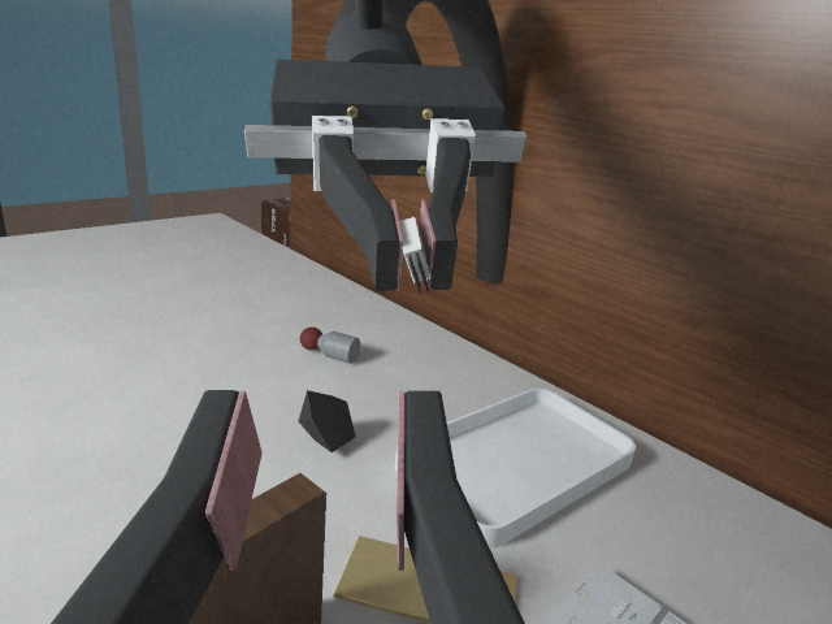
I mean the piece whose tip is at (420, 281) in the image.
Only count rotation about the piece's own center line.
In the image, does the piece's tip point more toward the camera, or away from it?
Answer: Toward
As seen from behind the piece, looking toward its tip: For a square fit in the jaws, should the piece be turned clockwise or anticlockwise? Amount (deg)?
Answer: 19.4 degrees anticlockwise
